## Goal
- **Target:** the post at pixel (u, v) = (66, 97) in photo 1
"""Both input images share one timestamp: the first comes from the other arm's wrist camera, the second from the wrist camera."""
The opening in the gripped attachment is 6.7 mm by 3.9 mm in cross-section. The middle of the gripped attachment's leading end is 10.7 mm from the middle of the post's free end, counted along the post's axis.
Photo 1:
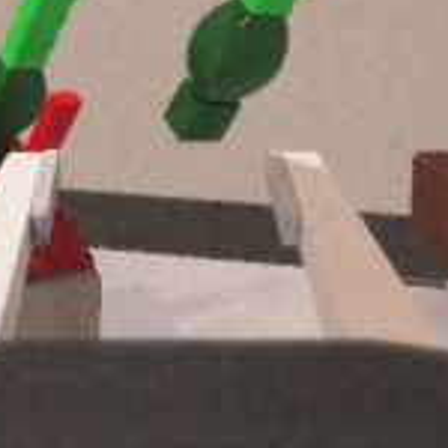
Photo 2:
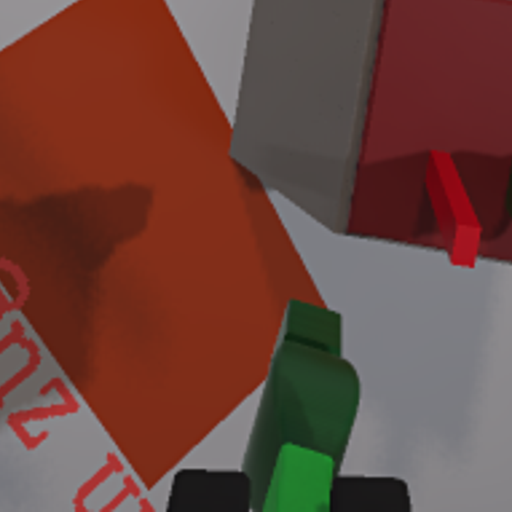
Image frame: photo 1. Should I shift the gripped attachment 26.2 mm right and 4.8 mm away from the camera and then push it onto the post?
No. That move goes the wrong way. Roll the gripped attachment 7° counterclockwise, as seen from its tail end. Shift the gripped attachment 26.2 mm left and 4.8 mm away from the camera. Then guide it straight on.
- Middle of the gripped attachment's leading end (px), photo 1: (191, 129)
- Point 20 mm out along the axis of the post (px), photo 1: (101, 24)
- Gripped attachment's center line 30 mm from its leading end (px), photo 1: (257, 14)
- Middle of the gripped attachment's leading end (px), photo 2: (305, 339)
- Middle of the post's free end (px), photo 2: (465, 246)
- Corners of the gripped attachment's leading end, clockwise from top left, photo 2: (289, 296), (342, 313), (322, 382), (269, 365)
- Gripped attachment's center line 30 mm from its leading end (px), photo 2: (297, 478)
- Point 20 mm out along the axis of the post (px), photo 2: (488, 308)
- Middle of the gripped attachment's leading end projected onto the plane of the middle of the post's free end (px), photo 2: (307, 304)
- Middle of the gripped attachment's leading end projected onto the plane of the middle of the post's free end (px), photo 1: (170, 166)

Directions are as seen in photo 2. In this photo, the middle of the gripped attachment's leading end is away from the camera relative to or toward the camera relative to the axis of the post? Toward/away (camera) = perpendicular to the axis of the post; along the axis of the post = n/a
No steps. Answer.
Away
